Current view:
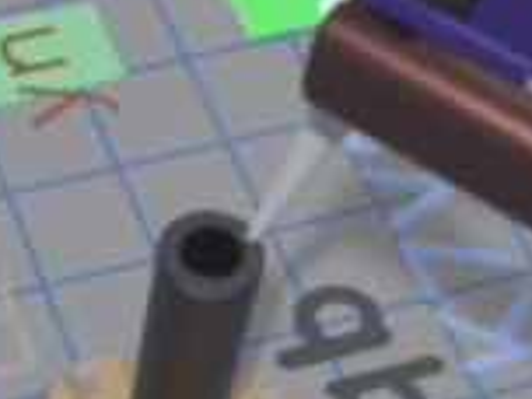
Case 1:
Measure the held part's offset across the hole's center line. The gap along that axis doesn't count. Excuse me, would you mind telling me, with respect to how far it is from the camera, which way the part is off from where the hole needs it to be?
Too near the camera

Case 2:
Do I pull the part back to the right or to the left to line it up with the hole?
left

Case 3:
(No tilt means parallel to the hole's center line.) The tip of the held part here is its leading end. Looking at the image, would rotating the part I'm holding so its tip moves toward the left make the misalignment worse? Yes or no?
Yes
